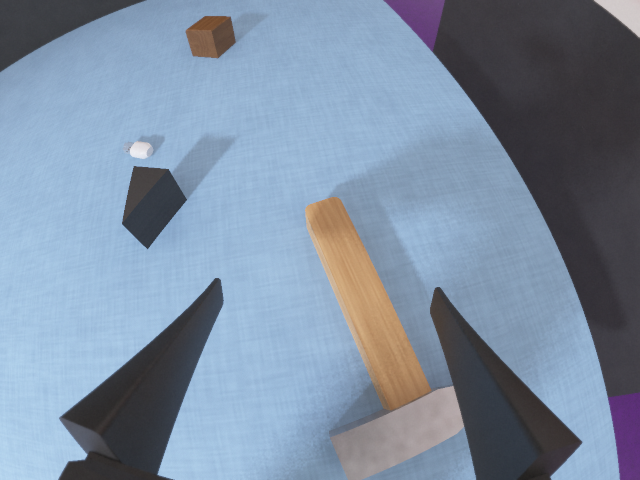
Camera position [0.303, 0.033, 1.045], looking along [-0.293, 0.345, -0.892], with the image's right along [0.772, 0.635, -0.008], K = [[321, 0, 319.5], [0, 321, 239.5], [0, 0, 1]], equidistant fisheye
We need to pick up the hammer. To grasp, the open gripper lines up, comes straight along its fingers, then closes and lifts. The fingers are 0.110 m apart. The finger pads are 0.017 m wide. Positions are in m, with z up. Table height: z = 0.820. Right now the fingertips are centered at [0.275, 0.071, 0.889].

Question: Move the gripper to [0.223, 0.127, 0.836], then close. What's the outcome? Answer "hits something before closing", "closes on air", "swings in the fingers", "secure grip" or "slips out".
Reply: swings in the fingers

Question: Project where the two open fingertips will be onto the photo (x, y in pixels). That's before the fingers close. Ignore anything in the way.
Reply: [247, 217] and [390, 223]

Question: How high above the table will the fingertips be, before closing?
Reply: 0.016 m

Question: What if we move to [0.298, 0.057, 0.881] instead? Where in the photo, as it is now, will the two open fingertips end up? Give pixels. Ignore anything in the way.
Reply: [238, 341] and [447, 347]

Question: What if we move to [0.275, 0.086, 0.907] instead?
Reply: [232, 257] and [457, 266]

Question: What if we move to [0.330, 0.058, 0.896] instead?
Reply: [281, 380] and [505, 376]

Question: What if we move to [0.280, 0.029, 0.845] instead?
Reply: [204, 362] and [378, 375]
